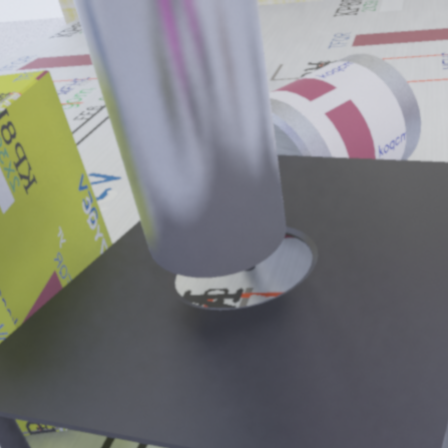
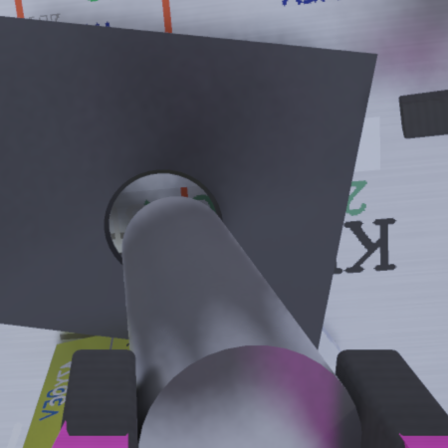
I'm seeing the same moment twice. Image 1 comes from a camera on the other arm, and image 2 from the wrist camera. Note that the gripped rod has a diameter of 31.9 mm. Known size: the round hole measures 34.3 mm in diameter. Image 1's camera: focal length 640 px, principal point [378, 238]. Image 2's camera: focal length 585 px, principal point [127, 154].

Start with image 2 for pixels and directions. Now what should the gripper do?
Tilt the gripped rod's tail end 6.0° to the left and 5.6° further from the camera, pivoting on its tip. Shift the gripped rod 3.8 mm to the left and 2.6 mm nearer to the camera. Then slide it straight in.
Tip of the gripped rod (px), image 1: [218, 232]
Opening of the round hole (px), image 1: [243, 263]
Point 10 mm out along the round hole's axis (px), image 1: [235, 229]
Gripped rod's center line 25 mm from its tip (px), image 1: [199, 140]
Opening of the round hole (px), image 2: [163, 226]
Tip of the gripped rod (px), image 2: [175, 248]
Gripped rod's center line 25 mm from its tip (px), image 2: [186, 279]
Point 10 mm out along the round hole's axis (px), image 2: [162, 239]
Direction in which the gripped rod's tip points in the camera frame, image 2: [-0.04, -0.15, 0.99]
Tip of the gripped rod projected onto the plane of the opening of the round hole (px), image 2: [175, 234]
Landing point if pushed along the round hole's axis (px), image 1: [228, 271]
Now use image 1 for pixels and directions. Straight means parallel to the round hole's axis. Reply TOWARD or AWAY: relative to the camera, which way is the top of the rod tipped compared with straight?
TOWARD
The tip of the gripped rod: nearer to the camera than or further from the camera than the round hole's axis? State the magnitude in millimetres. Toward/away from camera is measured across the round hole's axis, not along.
2.1 mm nearer
